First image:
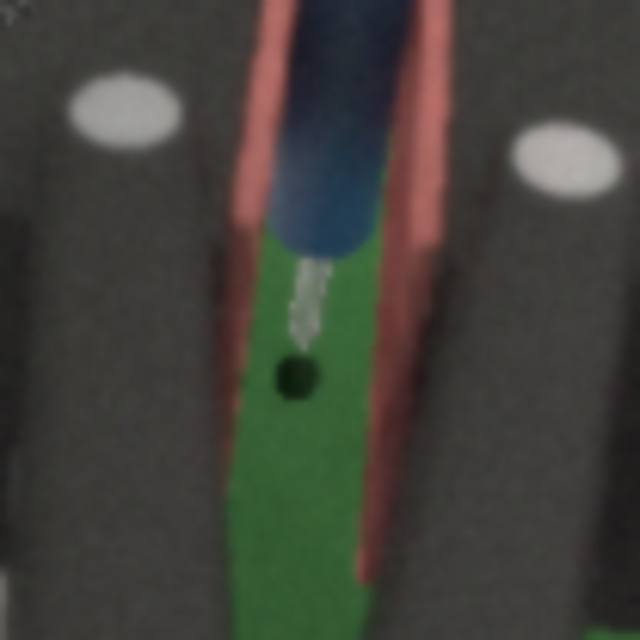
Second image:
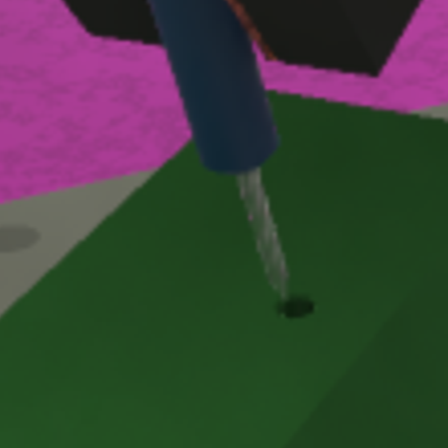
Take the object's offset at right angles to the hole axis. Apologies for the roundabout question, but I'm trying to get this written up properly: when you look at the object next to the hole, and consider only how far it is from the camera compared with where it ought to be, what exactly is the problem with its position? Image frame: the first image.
It's too far from the camera
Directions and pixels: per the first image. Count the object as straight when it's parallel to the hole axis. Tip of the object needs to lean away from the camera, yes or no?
Yes
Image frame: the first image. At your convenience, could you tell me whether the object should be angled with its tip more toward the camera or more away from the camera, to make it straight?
Away
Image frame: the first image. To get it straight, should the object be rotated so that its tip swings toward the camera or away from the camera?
Away from the camera
